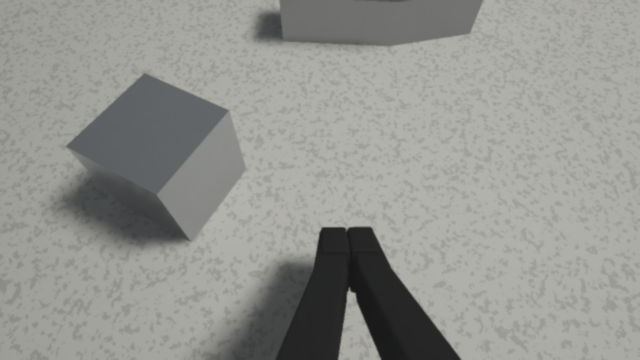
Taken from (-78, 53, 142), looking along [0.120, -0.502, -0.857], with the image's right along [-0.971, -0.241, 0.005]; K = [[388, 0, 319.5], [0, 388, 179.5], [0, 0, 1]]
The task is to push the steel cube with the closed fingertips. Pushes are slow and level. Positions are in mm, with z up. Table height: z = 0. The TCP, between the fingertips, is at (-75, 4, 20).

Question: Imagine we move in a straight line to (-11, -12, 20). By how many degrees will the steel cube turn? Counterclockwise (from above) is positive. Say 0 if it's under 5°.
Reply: 0

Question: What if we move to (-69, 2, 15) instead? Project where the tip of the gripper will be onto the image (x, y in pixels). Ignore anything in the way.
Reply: (328, 240)

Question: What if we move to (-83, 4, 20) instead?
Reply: (368, 252)
